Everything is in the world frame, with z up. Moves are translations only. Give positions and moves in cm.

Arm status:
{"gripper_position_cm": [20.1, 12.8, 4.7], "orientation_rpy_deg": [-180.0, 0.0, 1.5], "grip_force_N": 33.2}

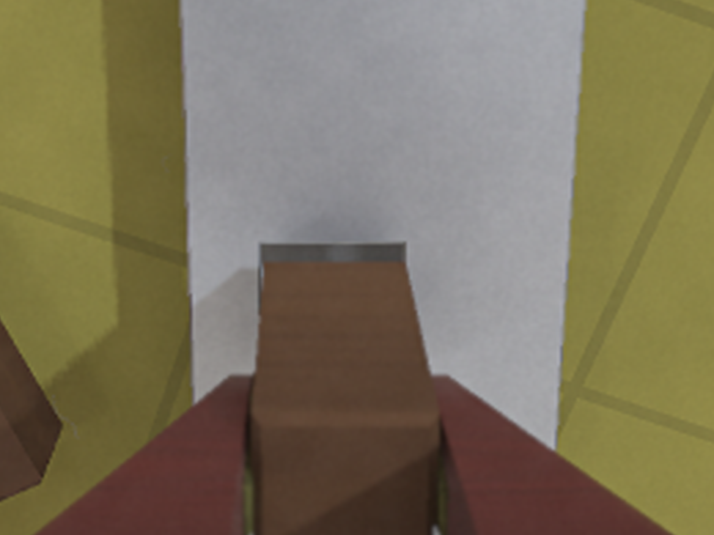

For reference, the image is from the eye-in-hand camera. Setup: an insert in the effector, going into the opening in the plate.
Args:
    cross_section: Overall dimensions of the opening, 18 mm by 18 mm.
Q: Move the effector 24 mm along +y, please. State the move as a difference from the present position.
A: [0.0, 2.4, 0.0]
